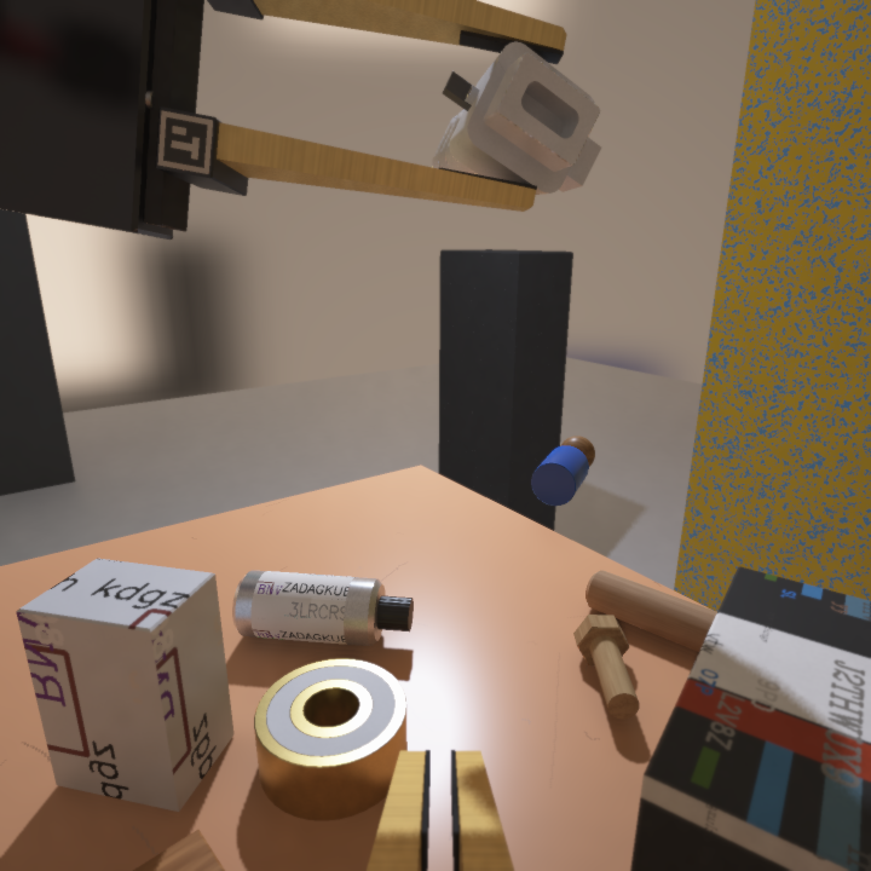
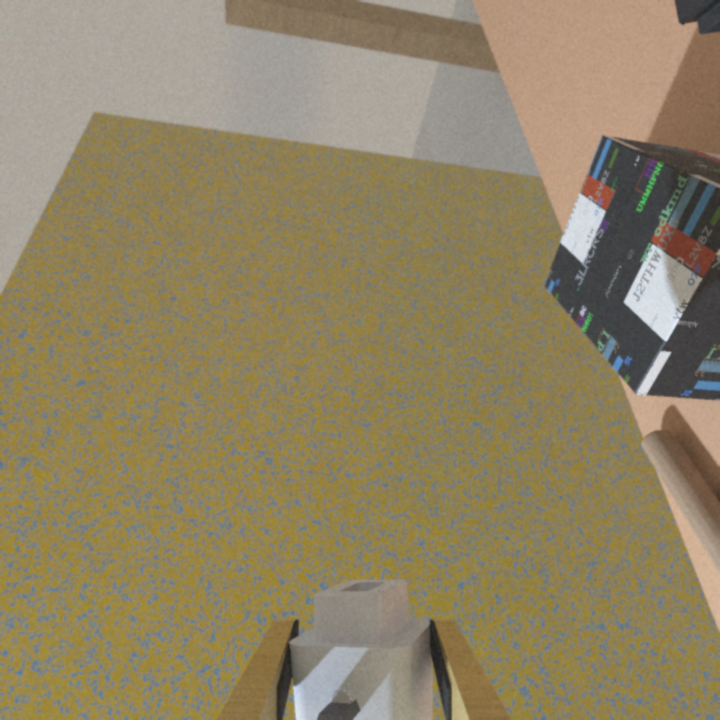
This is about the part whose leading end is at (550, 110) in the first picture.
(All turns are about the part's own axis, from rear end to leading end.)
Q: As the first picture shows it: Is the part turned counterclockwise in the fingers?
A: no
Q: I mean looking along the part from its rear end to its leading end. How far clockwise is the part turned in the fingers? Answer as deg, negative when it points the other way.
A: -18
